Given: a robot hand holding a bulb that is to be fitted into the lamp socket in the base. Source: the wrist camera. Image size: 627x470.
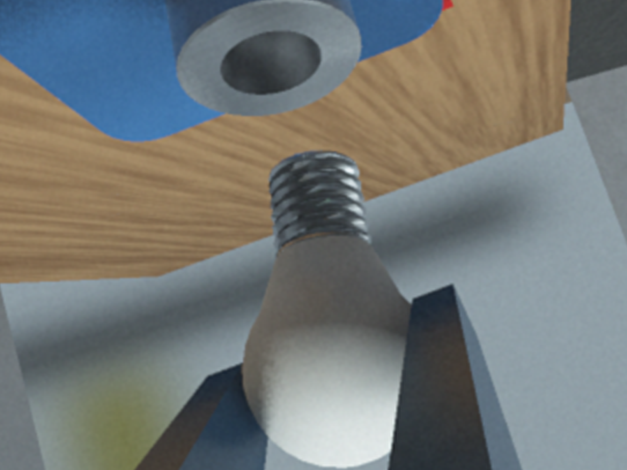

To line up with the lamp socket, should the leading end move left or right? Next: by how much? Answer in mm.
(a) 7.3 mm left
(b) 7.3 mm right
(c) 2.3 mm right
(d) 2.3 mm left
d

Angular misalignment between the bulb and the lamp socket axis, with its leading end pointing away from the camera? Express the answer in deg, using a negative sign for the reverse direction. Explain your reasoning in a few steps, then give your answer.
If it were straight, the bulb would be seen about 62° from end-on
It's seen about 60° from end-on
Its tail end leans 62 - 60 = 2° closer to the camera, so its leading end points farther from the camera
Final answer: 2

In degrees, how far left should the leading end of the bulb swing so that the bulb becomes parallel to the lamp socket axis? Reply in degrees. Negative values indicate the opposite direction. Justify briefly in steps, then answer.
Leading end at (313, 172)
30 mm back along its center line: (339, 368)
If it were straight, that would be at (360, 365)
The difference has a component of 21.0 px left
At about 7.56 px/mm, that's 21.0 / 7.56 = 2.8 mm
Its tail end leans asin(2.8 / 30) = 5° that way, so its leading end points right
Final answer: 5

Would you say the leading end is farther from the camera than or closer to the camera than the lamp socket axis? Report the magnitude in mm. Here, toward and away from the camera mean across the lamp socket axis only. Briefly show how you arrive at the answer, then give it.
Leading end at (313, 172), lamp socket at (271, 64)
Gap along the axis ≈ 16.0 mm
Pushed straight in, it lands at (292, 86)
Its miss has a component of 26.1 px farther from the camera
Scale that way ≈ 3.8 px/mm
Offset = 26.1 / 3.8 = 6.9 mm
Final answer: farther, 6.9 mm

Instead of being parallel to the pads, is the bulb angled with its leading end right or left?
right
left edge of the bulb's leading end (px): (268, 179)
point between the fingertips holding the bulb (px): (340, 351)
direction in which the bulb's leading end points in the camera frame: [-0.14, -0.87, 0.47]
